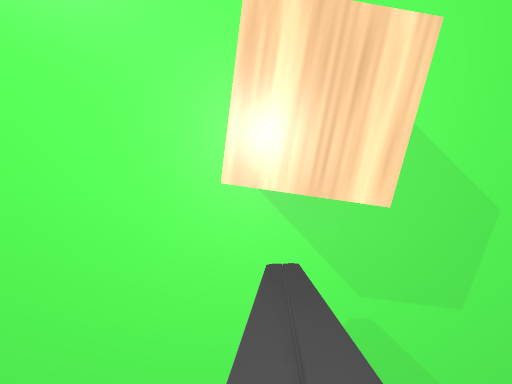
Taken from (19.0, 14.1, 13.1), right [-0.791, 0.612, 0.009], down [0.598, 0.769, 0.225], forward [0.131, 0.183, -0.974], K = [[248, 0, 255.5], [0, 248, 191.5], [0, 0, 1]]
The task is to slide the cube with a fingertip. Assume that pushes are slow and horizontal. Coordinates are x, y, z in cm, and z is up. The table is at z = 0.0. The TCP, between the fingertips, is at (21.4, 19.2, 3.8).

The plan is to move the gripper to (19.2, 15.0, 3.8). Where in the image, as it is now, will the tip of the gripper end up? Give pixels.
(262, 157)

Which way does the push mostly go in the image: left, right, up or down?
up

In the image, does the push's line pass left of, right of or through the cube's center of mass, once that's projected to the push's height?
Left of it

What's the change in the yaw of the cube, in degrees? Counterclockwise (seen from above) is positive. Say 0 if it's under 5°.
-13
